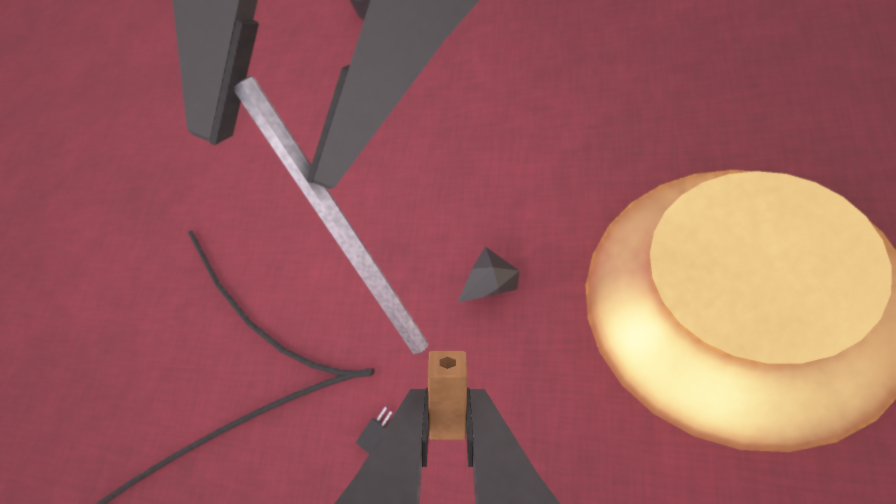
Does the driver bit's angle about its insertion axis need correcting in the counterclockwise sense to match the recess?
No.
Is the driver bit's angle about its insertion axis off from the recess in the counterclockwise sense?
Yes.
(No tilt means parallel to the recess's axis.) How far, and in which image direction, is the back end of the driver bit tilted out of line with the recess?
28° to the left
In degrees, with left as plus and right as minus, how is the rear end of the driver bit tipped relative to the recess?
+28°
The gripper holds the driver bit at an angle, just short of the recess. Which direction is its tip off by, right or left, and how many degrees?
Right, 28 degrees
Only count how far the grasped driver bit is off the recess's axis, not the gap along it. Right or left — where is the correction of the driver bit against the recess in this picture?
Right
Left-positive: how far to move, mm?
-6.8 mm
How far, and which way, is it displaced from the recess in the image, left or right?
6.8 mm left
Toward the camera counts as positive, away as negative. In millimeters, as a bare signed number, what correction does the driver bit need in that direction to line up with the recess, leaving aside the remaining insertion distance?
-8.1
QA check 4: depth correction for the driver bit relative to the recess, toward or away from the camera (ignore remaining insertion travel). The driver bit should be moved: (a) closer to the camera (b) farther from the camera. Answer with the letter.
b
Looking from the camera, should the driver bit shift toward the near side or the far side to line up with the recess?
Far side
